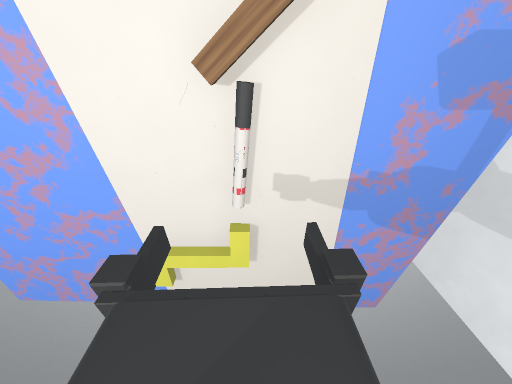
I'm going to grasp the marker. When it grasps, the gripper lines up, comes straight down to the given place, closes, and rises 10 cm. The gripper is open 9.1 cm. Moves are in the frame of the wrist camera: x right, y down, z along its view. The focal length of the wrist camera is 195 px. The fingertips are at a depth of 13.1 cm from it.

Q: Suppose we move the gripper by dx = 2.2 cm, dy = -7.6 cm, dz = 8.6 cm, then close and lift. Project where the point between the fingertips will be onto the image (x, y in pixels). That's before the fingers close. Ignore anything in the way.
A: (264, 148)

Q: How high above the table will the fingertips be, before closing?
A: 0.6 cm

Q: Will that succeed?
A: Yes
